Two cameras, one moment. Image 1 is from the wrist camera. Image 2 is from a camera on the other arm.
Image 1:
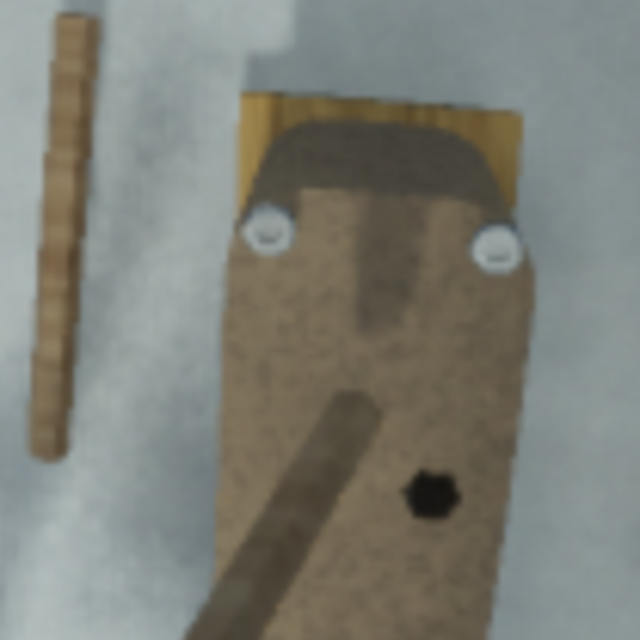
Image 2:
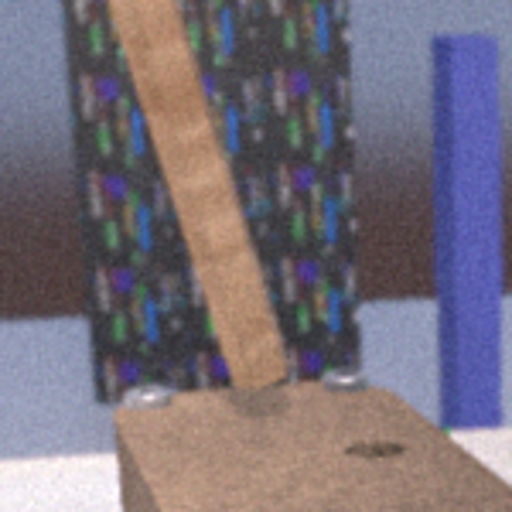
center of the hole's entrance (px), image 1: (431,496)
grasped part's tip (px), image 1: (356,413)
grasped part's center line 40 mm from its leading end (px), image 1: (242,605)
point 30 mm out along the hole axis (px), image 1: (440,604)
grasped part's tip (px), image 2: (262,375)
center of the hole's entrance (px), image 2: (376,450)
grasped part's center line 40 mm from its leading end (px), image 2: (165,69)
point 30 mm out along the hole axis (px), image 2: (367,200)
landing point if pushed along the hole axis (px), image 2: (265,432)
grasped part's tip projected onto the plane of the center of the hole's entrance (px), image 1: (356,392)
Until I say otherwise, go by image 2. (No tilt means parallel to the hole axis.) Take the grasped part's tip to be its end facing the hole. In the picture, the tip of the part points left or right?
right
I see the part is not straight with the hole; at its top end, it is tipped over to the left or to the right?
It is tipped to the left.
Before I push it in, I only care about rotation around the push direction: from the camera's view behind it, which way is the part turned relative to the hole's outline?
Counterclockwise
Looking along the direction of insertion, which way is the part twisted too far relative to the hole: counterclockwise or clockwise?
counterclockwise
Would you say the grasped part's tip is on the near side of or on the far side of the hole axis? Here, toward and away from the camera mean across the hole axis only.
far side
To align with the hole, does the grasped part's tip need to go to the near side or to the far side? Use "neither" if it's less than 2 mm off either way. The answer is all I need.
near side
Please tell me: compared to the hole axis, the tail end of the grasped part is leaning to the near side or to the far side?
near side
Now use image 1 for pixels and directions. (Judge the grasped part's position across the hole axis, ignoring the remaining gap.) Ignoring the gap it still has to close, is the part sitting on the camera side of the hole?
Yes
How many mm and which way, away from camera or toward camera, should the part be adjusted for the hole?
14.9 mm away from the camera.
